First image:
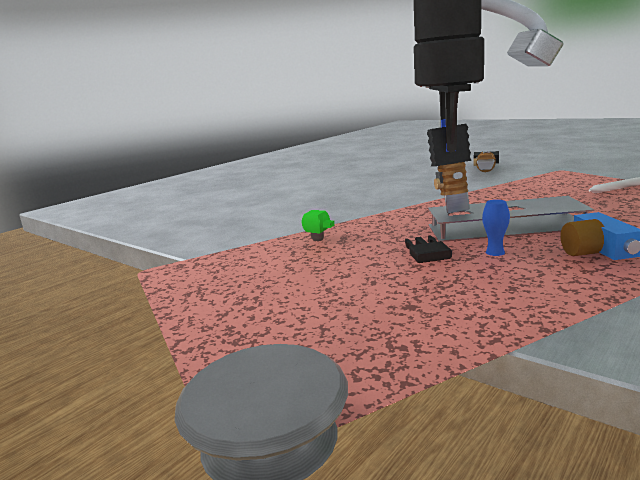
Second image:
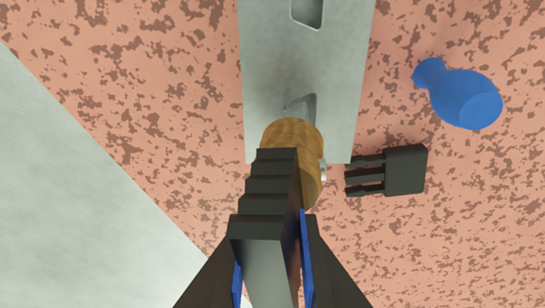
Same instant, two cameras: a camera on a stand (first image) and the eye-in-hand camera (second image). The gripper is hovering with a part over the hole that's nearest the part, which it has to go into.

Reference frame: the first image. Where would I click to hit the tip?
(456, 210)
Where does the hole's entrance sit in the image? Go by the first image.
(459, 212)
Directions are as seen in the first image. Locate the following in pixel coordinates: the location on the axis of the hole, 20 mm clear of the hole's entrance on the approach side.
(459, 193)
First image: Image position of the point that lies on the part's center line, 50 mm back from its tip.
(450, 162)
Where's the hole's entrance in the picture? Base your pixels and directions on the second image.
(301, 117)
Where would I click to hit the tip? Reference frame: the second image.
(296, 124)
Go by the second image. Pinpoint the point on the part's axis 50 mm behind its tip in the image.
(282, 193)
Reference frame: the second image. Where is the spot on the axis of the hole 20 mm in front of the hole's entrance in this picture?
(304, 137)
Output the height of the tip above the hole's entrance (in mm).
1.4 mm
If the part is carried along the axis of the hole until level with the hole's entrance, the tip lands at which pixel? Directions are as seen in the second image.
(296, 122)
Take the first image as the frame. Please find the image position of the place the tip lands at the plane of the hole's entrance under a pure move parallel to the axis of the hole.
(456, 212)
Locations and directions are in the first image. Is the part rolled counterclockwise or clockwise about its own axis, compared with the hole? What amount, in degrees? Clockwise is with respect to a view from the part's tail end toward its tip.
counterclockwise, 8°
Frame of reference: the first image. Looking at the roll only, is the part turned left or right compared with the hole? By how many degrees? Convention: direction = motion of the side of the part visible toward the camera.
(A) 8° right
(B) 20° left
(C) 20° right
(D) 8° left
A
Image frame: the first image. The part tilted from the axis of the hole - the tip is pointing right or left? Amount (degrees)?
right, 6°
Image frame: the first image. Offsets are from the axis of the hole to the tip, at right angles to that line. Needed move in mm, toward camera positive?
1.7 mm
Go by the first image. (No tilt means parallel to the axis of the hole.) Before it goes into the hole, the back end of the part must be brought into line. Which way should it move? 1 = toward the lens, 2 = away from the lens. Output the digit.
1
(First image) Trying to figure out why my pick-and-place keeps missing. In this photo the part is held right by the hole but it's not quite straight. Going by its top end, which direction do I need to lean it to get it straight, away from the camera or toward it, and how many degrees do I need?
Toward the camera, 8°
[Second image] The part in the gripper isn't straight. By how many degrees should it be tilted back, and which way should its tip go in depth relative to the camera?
2°, tip away from the camera
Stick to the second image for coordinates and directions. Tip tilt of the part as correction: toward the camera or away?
As correction, the tip should be tilted 2° away from the camera.
